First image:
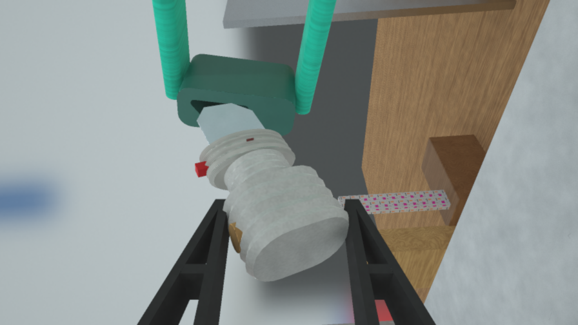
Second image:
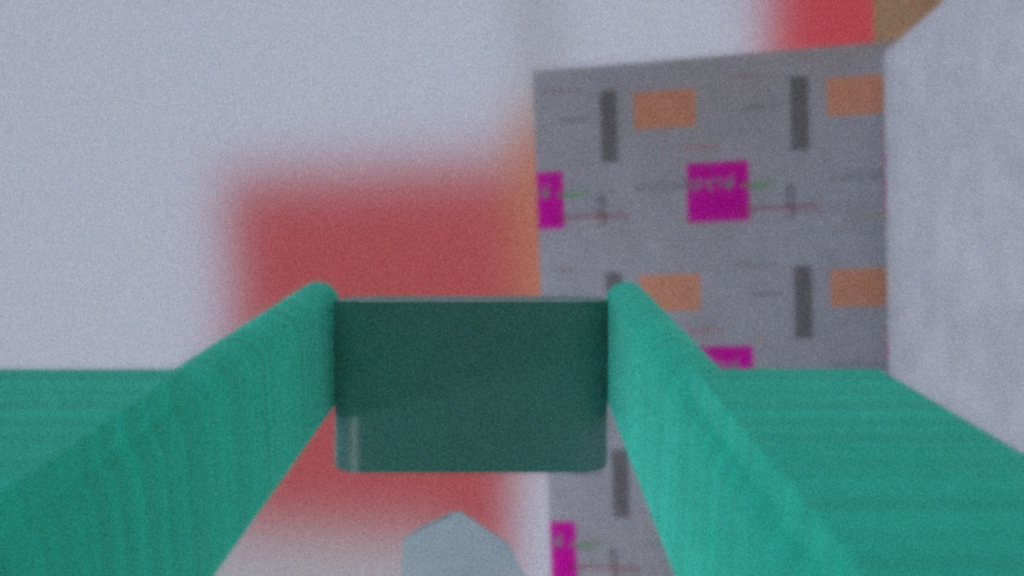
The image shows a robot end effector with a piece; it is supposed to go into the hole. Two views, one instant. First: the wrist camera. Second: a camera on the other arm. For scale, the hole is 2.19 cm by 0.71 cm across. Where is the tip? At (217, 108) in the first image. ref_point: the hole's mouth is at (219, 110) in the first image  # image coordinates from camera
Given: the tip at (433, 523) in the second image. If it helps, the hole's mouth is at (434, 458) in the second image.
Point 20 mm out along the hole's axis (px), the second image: (434, 575)
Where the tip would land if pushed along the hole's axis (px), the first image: (221, 95)
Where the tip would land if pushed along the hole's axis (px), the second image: (432, 470)
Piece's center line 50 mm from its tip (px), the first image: (278, 209)
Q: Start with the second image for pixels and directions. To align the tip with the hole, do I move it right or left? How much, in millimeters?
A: 0 mm
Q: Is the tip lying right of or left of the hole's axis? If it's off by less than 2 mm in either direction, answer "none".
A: none
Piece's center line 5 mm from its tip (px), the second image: (447, 550)
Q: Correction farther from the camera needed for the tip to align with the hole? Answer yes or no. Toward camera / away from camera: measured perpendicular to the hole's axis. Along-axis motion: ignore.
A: Yes
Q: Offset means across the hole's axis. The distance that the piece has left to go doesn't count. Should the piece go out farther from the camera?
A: Yes
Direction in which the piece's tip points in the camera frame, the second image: [-0.45, -0.89, -0.02]
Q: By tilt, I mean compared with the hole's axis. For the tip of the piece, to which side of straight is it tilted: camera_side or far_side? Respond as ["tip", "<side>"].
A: ["tip", "far_side"]
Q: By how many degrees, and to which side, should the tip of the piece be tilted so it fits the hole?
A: 26° to the right
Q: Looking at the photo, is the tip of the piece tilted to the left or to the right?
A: To the left.
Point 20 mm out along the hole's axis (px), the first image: (211, 143)
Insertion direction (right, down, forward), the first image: [0.00, -0.67, 0.74]
